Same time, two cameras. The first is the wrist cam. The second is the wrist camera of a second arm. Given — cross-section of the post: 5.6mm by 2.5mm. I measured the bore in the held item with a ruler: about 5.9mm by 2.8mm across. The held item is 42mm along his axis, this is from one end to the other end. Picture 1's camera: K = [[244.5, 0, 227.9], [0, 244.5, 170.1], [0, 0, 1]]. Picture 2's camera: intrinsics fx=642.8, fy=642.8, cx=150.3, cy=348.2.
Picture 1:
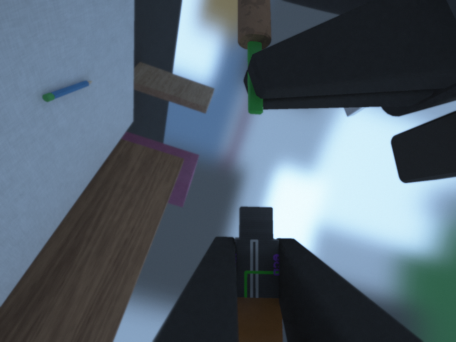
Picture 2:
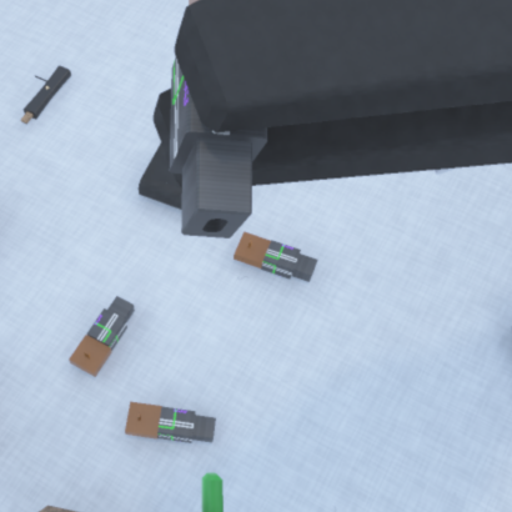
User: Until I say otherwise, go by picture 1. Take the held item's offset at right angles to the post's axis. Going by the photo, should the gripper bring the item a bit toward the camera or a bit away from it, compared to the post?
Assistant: A bit away from the camera, 1.0 mm.
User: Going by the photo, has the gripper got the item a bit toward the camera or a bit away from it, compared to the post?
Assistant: A bit toward the camera, 1.0 mm.
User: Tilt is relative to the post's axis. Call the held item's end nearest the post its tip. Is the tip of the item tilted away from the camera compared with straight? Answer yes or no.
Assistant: yes
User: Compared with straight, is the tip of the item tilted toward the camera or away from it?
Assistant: The tip is tilted 2° away from the camera.
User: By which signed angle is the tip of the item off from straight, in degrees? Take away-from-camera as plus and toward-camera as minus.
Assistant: +2°
